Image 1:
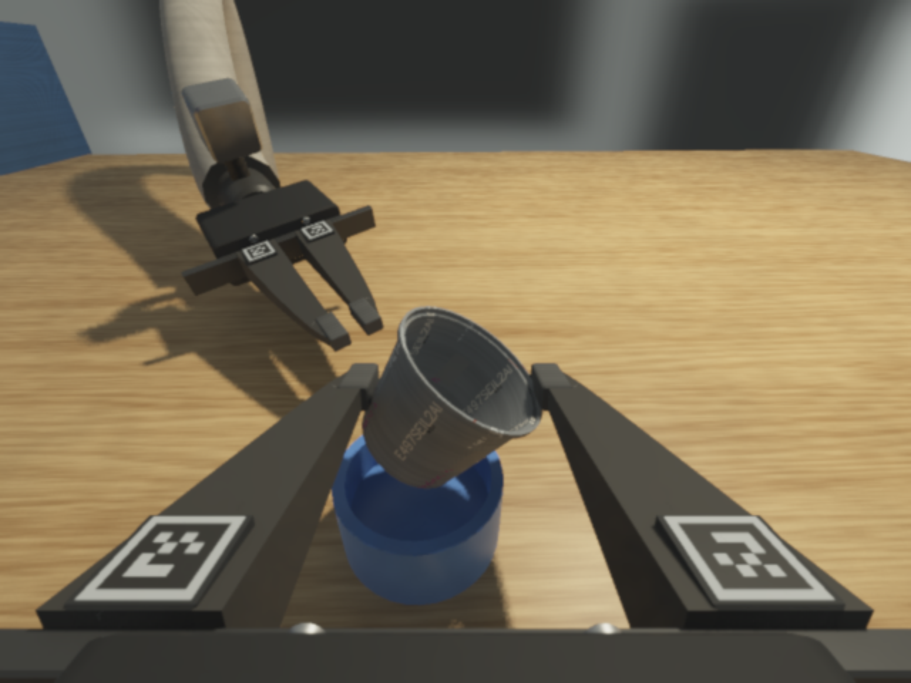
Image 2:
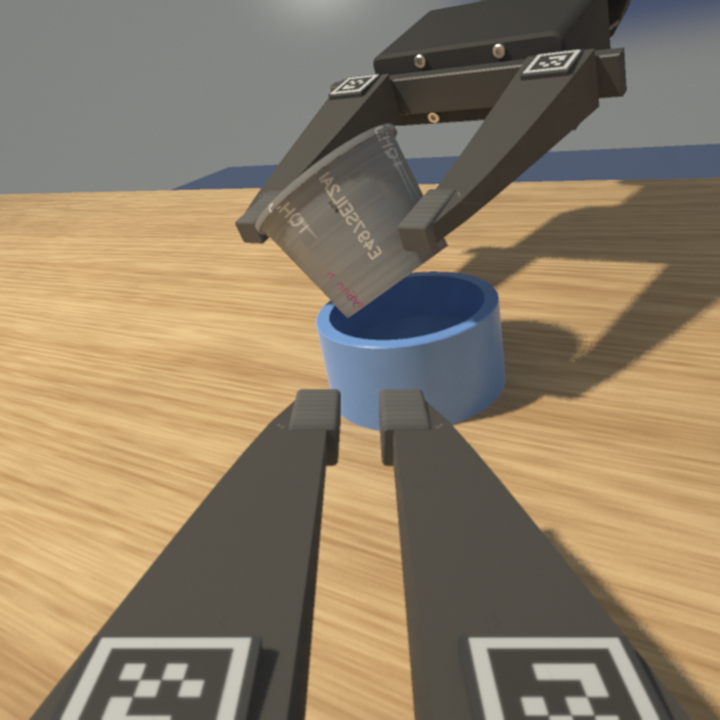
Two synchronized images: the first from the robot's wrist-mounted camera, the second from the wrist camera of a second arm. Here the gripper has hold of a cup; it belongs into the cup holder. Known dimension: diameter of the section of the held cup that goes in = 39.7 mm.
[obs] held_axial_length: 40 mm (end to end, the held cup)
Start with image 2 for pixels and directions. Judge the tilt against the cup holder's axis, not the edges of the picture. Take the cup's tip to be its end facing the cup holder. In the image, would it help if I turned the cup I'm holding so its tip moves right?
No
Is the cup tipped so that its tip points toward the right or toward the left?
Its tip points toward the right.
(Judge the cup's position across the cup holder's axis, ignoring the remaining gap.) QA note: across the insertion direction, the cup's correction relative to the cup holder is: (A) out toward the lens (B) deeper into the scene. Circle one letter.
B
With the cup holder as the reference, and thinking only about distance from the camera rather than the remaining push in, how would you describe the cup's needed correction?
Further from the camera
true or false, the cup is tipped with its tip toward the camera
true
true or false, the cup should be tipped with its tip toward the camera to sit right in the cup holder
false
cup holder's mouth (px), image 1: x=418, y=472
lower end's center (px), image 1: x=412, y=438
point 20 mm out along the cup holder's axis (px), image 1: x=415, y=433
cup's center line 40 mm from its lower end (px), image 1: x=474, y=364
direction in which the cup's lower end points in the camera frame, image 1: [-0.55, 0.69, 0.47]
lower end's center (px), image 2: x=397, y=282
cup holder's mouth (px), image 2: x=405, y=304
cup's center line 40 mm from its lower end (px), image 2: x=325, y=179
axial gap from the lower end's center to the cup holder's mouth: 11.0 mm
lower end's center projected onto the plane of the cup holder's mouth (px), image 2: x=402, y=313
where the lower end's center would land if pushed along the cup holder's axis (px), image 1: x=413, y=459
